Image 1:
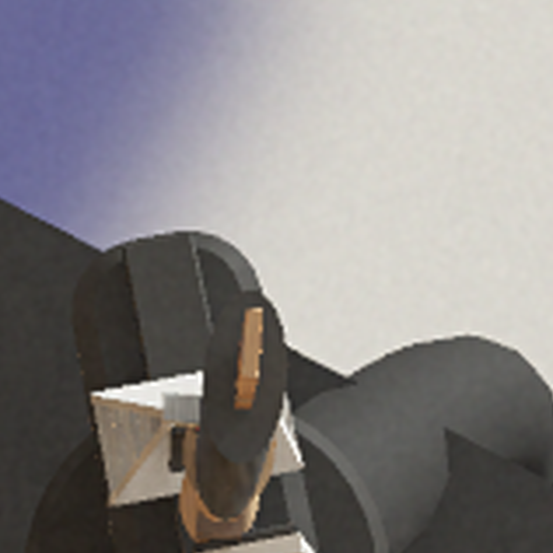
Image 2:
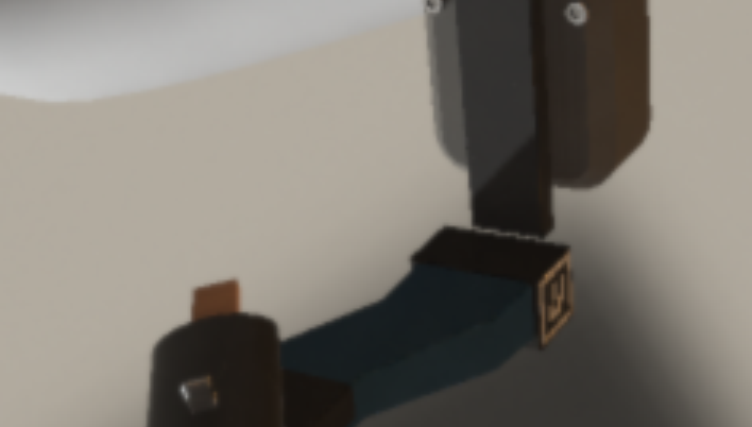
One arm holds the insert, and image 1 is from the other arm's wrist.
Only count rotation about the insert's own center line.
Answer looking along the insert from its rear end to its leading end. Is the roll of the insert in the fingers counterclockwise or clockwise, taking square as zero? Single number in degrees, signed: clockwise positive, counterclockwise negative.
-16

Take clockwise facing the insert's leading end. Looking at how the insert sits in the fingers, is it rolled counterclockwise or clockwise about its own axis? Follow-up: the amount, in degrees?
Clockwise, 16°

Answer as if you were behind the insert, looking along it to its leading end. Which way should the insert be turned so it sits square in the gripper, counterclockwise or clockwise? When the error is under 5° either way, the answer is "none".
Clockwise
